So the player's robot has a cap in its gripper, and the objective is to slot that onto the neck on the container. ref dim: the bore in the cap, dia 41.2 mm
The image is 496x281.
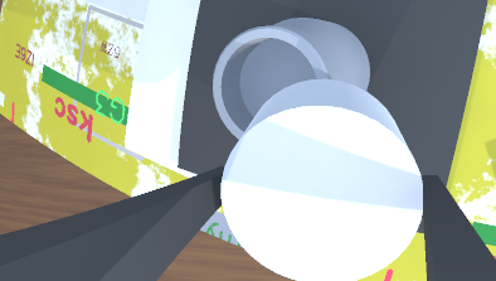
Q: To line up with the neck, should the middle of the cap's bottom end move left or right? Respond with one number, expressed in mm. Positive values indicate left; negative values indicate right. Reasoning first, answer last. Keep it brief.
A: Leading end at (324, 156), neck at (267, 90)
Gap along the axis ≈ 7.2 mm
Pushed straight on, it lands at (329, 149)
Its miss has a component of 59.5 px right
Scale that way ≈ 3.15 px/mm
Offset = 59.5 / 3.15 = 18.9 mm
Final answer: 18.9
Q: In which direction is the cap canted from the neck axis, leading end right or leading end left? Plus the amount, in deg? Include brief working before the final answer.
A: Leading end at (324, 156)
20 mm back along its center line: (322, 185)
If it were straight, that would be at (307, 179)
The difference has a component of 14.5 px right
At about 4.04 px/mm, that's 14.5 / 4.04 = 3.6 mm
Its rear end leans asin(3.6 / 20) = 10° that way, so its leading end points left
Final answer: left, 10 deg
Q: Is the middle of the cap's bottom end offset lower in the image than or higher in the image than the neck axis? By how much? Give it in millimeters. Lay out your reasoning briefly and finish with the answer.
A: Leading end at (324, 156), neck at (267, 90)
Gap along the axis ≈ 7.2 mm
Pushed straight on, it lands at (329, 149)
Its miss has a component of 57.4 px down in the image
Scale that way ≈ 3.23 px/mm
Offset = 57.4 / 3.23 = 17.8 mm
Final answer: lower, 17.8 mm
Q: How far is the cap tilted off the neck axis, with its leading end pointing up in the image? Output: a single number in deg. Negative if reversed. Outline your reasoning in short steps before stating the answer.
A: Leading end at (324, 156)
20 mm back along its center line: (322, 185)
If it were straight, that would be at (307, 179)
The difference has a component of 6.6 px down in the image
At about 3.86 px/mm, that's 6.6 / 3.86 = 1.7 mm
Its rear end leans asin(1.7 / 20) = 5° that way, so its leading end points up in the image
Final answer: 5
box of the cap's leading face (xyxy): [246, 79, 402, 223]
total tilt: 11 deg
